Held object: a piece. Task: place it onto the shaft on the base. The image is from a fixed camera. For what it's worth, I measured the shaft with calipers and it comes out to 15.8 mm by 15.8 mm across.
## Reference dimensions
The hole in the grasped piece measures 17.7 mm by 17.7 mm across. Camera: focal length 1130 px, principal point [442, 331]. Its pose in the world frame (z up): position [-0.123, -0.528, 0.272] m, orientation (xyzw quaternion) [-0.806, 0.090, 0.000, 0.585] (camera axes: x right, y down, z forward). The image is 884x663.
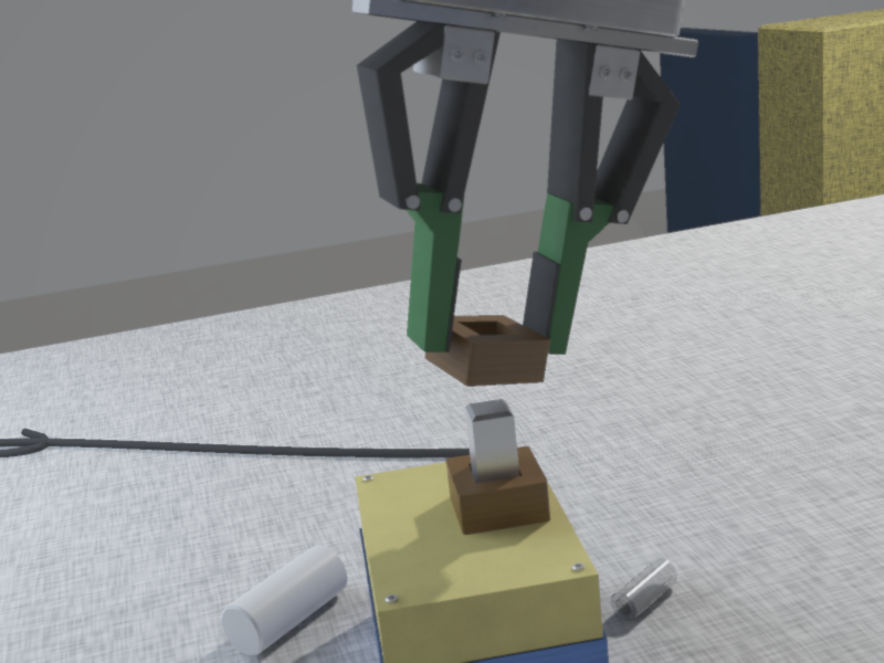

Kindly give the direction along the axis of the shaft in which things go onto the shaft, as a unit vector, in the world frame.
[0.00, 0.00, -1.00]
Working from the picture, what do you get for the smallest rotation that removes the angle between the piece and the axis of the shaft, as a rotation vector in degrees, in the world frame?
[1, -13, 0]
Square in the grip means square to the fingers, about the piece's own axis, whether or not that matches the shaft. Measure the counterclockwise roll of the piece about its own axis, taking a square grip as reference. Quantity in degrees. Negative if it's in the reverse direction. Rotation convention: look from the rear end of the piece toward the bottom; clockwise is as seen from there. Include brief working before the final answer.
Across its bottom, its midline runs from [444, 372] to [521, 368]
Square in the fingers, that would run from [441, 369] to [524, 370]
So it's rolled about 9° counterclockwise
So: 9
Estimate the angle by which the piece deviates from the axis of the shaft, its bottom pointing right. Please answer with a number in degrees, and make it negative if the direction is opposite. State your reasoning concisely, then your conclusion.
Bottom at [483, 370]
10 mm back along its center line: [486, 344]
If it were straight, that would be at [480, 345]
The difference has a component of 6.1 px right
At about 2.71 px/mm, that's 6.1 / 2.71 = 2.3 mm
Its rear end leans asin(2.3 / 10) = 13° that way, so its bottom points left
So: -13
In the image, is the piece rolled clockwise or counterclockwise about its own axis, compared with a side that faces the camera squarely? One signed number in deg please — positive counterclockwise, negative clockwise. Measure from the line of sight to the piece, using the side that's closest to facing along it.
33
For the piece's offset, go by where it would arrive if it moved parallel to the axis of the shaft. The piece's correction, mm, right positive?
0.7 mm
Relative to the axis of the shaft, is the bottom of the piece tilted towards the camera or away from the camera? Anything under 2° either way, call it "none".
Towards
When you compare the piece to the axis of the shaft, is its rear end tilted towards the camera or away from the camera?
Away
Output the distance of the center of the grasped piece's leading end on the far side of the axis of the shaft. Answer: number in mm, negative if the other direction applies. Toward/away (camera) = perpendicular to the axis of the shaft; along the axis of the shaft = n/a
3.6
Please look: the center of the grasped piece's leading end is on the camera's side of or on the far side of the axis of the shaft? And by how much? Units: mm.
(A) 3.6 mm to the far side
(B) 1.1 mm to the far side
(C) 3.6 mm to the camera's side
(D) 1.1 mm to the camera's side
A
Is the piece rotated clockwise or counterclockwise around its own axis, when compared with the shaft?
Counterclockwise
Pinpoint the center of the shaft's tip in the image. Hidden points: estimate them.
[488, 407]
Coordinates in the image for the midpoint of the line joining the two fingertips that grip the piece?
[486, 344]
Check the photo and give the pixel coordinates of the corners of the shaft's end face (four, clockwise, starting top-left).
[469, 403], [502, 398], [508, 410], [475, 415]
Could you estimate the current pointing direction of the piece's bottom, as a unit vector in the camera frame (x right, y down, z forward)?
[-0.12, 0.96, 0.26]
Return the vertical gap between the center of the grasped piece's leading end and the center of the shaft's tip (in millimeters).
13.4 mm
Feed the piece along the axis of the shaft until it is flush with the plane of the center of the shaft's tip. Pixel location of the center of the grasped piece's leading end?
[486, 403]
